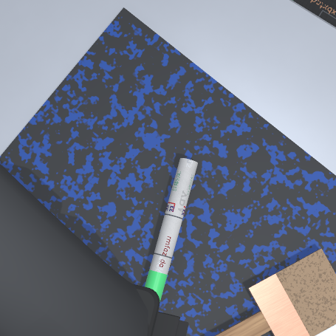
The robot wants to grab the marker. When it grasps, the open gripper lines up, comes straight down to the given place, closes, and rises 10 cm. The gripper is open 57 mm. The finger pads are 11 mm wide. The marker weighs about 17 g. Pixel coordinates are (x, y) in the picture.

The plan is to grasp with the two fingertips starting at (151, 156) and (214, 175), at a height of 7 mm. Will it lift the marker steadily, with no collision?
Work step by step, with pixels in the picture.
Way in: clear.
The fingers overlap it by 9 mm from their tips.
Width at the pads: 16 mm
Once gripped, the pads press on it head-on.
Weight: about 17 g
Center of mass: (167, 238), 64 mm horizontally from the middle of where it's gripped
The pads can hold that.
Answer: Yes.
